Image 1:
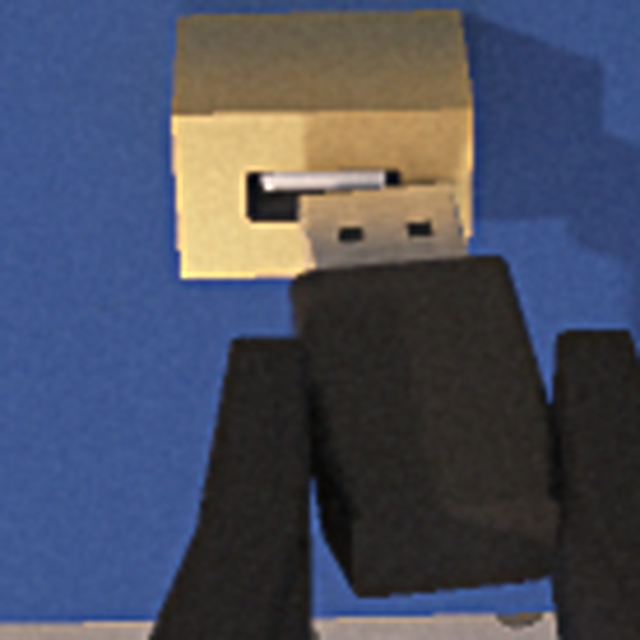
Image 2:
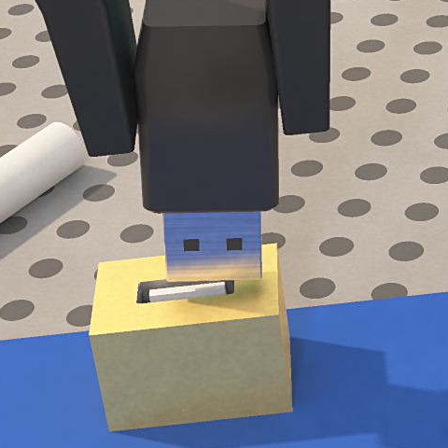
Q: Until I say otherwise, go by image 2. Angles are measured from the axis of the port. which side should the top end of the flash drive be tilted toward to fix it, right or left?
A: left

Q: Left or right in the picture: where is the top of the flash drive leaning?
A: Right

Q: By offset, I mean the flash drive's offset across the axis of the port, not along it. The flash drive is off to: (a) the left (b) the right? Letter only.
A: b

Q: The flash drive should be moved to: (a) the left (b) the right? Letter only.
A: a

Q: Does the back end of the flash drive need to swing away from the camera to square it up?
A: Yes
